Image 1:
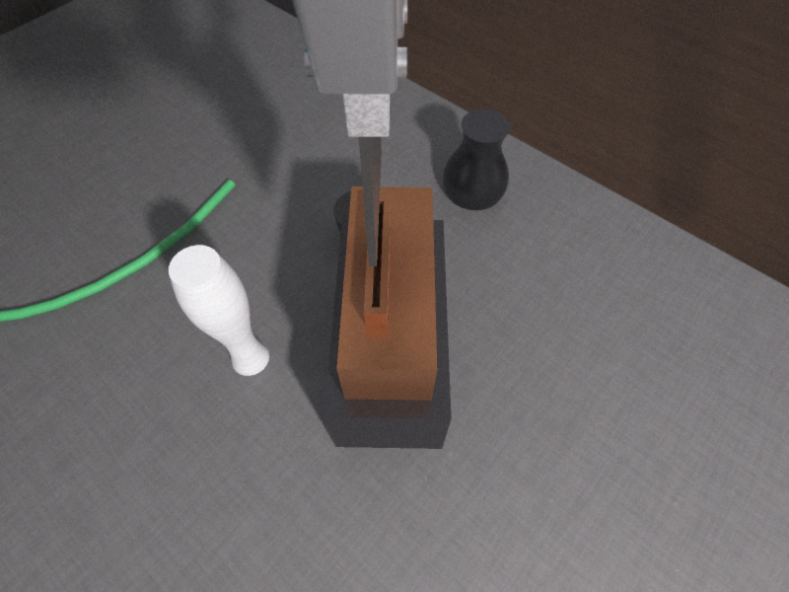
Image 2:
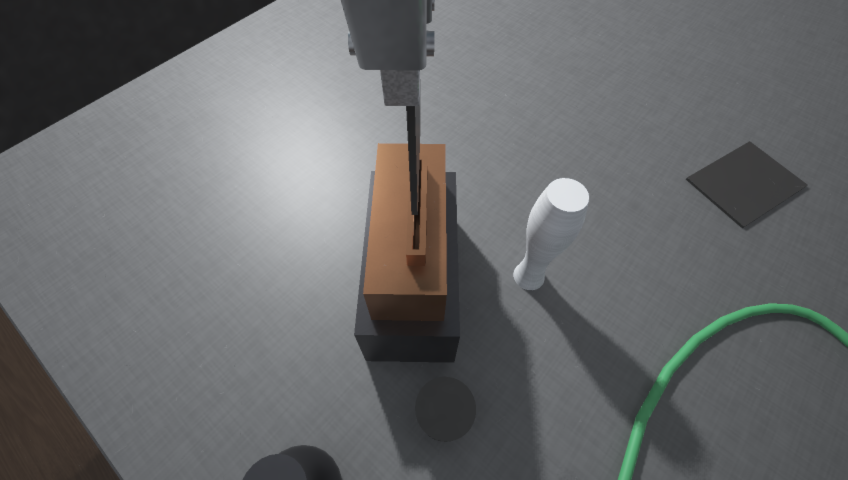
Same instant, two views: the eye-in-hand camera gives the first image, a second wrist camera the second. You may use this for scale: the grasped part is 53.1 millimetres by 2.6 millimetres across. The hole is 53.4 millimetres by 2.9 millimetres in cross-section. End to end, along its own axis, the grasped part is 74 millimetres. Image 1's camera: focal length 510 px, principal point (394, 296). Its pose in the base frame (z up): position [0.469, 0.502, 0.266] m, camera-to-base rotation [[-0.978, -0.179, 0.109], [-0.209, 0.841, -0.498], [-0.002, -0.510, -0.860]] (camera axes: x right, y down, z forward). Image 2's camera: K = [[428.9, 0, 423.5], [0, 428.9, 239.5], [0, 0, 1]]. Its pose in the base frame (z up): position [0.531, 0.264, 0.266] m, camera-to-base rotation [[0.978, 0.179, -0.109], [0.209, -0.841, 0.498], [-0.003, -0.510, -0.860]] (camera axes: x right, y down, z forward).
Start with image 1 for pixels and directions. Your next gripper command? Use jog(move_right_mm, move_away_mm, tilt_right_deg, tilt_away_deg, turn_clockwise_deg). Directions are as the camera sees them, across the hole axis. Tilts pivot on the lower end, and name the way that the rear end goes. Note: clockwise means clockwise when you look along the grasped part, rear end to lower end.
jog(0.0, 0.0, 0, 0, 0)
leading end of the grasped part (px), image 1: (375, 206)
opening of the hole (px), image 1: (378, 250)
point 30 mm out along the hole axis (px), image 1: (375, 201)
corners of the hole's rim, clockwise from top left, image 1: (376, 200), (383, 200), (379, 306), (371, 306)
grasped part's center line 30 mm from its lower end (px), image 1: (372, 142)
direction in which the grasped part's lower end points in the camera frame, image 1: [0.00, 0.51, 0.86]
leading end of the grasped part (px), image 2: (416, 164)
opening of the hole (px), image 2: (417, 201)
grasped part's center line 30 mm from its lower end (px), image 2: (415, 111)
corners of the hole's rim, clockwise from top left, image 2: (415, 159), (421, 159), (419, 249), (412, 249)
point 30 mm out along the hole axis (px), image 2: (416, 160)
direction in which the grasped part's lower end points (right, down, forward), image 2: [0.00, 0.51, 0.86]
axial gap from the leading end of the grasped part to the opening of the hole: 27 mm
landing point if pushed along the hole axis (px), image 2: (417, 201)
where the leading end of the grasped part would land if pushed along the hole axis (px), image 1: (378, 250)
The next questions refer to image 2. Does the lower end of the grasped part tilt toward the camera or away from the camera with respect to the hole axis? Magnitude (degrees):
0 degrees
